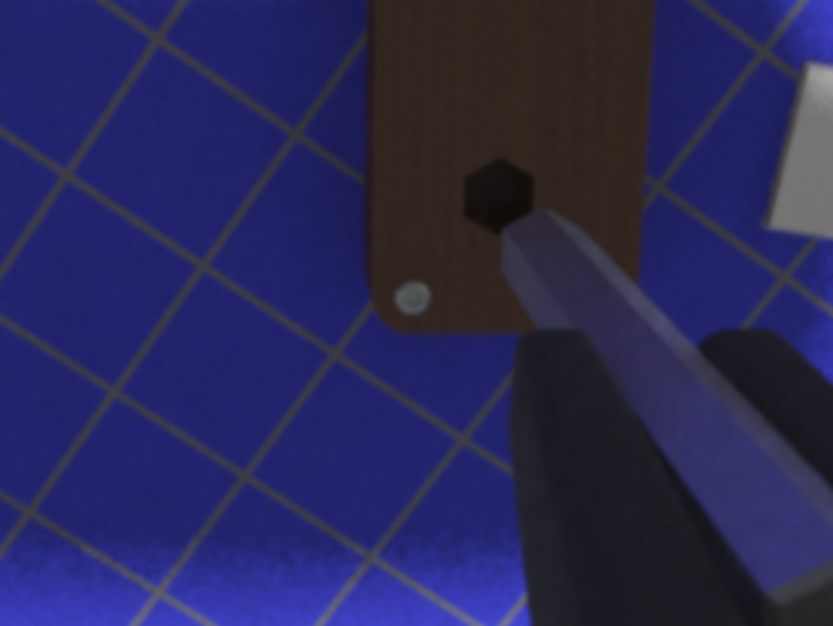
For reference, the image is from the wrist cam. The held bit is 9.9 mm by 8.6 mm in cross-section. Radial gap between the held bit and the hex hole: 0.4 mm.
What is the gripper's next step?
It's lined up and straight, so push it straight in.
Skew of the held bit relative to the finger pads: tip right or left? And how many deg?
0°
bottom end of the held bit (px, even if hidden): (540, 248)
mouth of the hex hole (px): (498, 196)
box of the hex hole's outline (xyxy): [463, 159, 534, 233]
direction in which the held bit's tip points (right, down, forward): [-0.01, -0.23, 0.97]
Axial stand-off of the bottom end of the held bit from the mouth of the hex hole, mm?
Hard to tell when looking along the axis: probably 23 to 42 mm. A side view would help.
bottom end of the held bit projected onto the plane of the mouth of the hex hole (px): (498, 195)
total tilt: 0°
